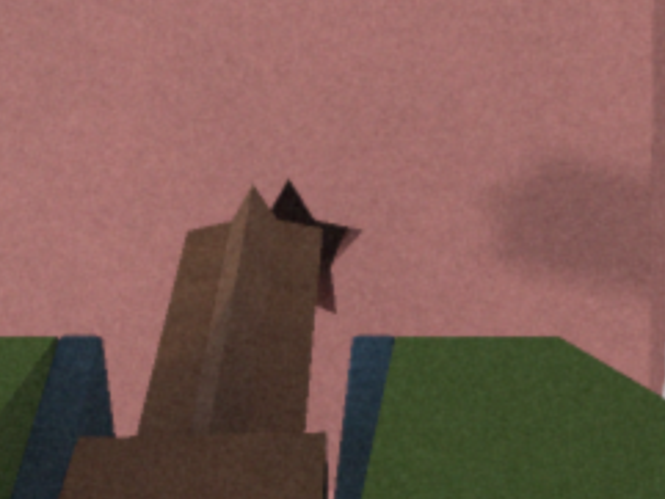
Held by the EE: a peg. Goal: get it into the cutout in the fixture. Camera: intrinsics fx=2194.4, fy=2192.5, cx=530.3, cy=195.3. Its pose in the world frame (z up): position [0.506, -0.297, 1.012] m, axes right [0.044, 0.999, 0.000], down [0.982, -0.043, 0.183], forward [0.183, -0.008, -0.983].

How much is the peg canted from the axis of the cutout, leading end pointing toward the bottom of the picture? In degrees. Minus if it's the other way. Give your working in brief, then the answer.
Leading end at [255, 250]
20 mm back along its center line: [232, 396]
If it were straight, that would be at [205, 335]
The difference has a component of 62.5 px toward the bottom of the picture
At about 19.79 px/mm, that's 62.5 / 19.79 = 3.2 mm
Its back end leans asin(3.2 / 20) = 9° that way, so its leading end points toward the top of the picture
So: -9

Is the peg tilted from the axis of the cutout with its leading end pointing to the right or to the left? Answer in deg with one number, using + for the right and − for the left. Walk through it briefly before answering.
Leading end at [255, 250]
20 mm back along its center line: [232, 396]
If it were straight, that would be at [205, 335]
The difference has a component of 24.5 px to the right
At about 20.44 px/mm, that's 24.5 / 20.44 = 1.2 mm
Its back end leans asin(1.2 / 20) = 3° that way, so its leading end points to the left
So: -3

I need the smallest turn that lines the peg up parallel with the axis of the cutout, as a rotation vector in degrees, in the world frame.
[3, -9, 0]

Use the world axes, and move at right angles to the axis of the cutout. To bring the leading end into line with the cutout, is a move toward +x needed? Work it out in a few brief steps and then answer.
Move to the right ≈ 0.1 mm, along [0.04, 1.00, 0.00]
Move toward the bottom of the picture ≈ 3.8 mm, along [1.00, -0.04, 0.00]
x: 0.1 × 0.04 + 3.8 × 1.0 = 3.8 mm
So: Yes

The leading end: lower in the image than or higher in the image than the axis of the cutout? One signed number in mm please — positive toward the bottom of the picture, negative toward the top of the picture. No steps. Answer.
-3.8

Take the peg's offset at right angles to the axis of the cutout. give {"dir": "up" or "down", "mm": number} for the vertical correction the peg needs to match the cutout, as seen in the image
{"dir": "down", "mm": 3.8}

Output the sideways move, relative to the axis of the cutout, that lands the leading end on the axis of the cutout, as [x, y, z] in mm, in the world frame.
[3.8, -0.1, 0.0]

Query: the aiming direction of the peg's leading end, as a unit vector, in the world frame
[-0.16, -0.05, -0.99]

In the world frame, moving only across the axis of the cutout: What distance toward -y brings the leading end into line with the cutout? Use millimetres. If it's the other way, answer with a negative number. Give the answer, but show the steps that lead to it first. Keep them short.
Move to the right ≈ 0.1 mm, along [0.04, 1.00, 0.00]
Move toward the bottom of the picture ≈ 3.8 mm, along [1.00, -0.04, 0.00]
y: 0.1 × 1.0 + 3.8 × -0.04 = -0.1 mm
So: 0.1

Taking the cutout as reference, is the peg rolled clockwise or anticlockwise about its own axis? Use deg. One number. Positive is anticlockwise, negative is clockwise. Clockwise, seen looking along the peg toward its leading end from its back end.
0
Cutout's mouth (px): [290, 253]
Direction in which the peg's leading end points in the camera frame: [-0.06, -0.34, 0.94]
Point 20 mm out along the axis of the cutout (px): [252, 327]

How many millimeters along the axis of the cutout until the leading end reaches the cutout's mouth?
Unclear when looking along the axis: roughly 8 to 24 mm. A side view would settle it.
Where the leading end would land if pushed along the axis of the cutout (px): [287, 196]
